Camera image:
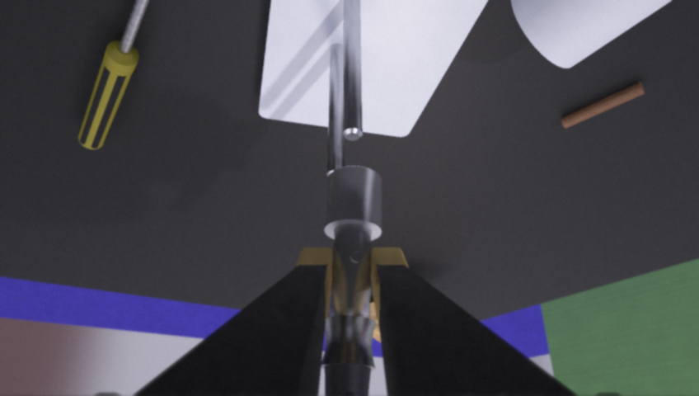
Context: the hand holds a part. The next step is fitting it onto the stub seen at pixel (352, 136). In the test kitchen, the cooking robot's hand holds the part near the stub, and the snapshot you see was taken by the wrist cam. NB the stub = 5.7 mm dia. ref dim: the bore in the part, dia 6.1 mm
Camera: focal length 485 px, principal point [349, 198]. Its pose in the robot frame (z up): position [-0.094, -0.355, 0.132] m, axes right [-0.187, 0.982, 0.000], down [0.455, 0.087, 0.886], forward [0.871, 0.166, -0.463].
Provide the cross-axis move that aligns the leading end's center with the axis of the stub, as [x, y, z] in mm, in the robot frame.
[-8.4, -2.3, 0.0]
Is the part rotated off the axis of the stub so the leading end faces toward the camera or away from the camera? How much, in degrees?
0 degrees
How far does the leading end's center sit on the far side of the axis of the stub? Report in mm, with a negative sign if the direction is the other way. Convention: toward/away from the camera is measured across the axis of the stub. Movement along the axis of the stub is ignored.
9
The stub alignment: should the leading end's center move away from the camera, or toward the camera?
toward
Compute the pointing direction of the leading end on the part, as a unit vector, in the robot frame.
[0.00, 0.04, -1.00]
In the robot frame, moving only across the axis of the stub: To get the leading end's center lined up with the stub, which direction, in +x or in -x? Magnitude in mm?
-x, 8 mm
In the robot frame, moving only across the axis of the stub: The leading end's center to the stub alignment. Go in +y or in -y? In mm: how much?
-y, 2 mm
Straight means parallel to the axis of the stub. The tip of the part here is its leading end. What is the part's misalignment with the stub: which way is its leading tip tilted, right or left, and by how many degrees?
Right, 2 degrees
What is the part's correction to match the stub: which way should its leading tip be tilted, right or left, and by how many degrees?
Left, 2 degrees
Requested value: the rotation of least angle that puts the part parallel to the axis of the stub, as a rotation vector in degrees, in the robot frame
[-2, 0, 0]
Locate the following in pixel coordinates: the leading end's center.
[354, 179]
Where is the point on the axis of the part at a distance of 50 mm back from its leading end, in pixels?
[348, 357]
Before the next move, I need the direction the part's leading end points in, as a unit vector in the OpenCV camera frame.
[0.04, -0.88, 0.47]
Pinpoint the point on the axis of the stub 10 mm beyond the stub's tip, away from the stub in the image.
[352, 166]
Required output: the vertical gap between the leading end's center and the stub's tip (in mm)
9 mm
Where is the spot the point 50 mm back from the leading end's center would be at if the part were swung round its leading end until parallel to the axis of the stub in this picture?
[355, 358]
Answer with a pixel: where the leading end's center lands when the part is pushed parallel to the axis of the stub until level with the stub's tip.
[354, 153]
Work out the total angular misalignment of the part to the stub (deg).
2 degrees
